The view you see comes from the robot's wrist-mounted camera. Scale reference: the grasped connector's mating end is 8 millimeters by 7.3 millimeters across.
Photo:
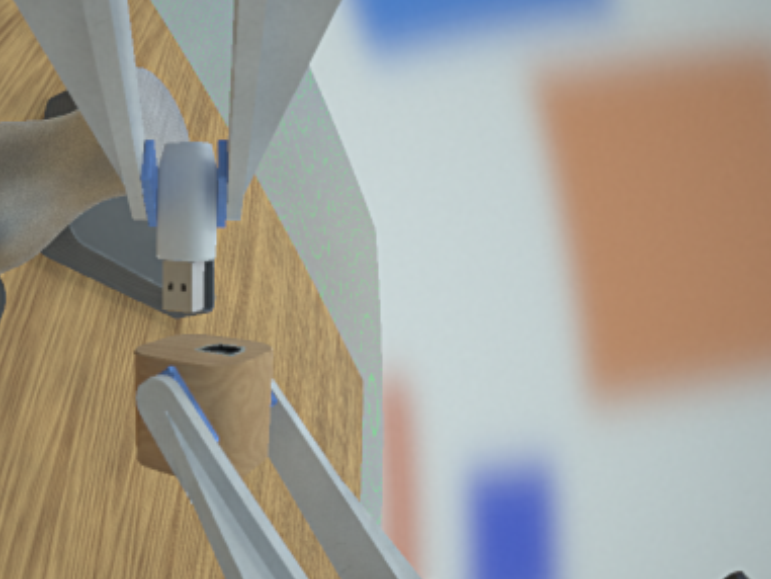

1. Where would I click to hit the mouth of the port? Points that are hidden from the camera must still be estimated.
[223, 349]
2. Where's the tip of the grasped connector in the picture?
[185, 309]
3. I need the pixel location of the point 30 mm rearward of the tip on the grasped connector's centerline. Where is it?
[187, 181]
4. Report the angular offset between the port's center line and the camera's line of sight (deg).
77 deg
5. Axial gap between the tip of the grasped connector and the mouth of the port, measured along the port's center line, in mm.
9.6 mm
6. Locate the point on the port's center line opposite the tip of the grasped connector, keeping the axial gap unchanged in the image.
[223, 309]
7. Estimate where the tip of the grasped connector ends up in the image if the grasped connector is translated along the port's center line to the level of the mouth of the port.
[184, 349]
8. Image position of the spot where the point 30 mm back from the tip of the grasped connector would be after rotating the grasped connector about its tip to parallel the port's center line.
[186, 181]
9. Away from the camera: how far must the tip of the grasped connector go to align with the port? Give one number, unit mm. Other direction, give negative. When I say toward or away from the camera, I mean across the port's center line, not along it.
0.3
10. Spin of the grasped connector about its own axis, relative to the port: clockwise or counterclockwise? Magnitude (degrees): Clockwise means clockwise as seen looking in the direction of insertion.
Hard to tell from this view: probably between 8 deg clockwise and 21 deg counterclockwise. A closer look or another angle would help.
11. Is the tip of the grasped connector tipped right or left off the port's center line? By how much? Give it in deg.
0 deg
